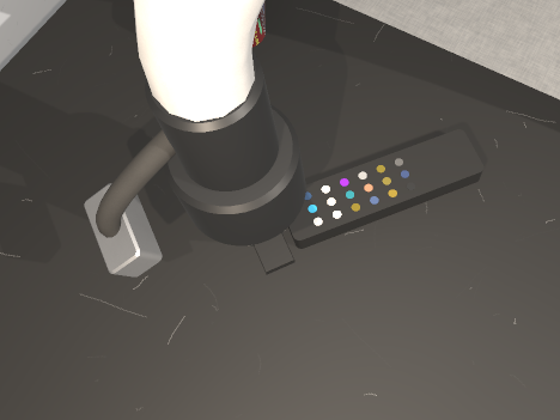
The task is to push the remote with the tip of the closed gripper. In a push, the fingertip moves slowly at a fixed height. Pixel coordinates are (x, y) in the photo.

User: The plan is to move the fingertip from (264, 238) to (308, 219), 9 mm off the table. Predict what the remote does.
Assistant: It slides along with almost no turn.

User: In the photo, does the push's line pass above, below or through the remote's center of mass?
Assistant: Through it

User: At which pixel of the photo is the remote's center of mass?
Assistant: (381, 187)

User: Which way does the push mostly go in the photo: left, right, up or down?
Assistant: right
